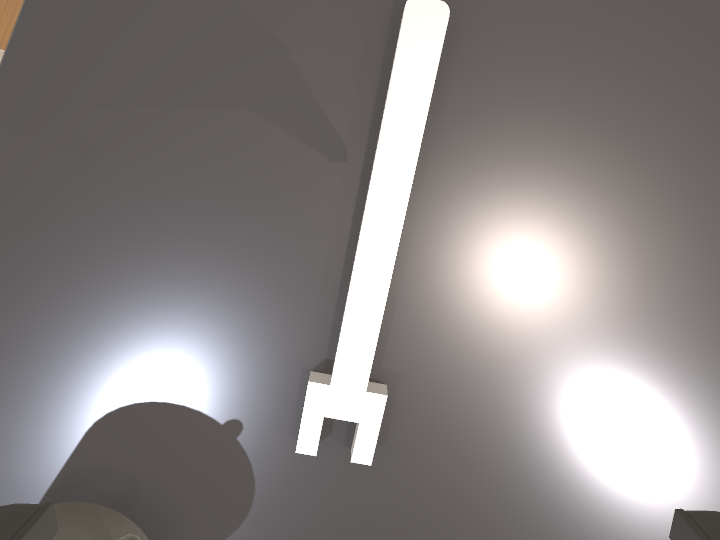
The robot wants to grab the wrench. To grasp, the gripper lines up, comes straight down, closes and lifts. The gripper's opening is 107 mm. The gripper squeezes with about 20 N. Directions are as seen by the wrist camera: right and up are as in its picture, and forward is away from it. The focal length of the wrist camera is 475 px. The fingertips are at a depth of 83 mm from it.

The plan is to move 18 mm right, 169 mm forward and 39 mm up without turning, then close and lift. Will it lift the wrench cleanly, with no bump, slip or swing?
Yes
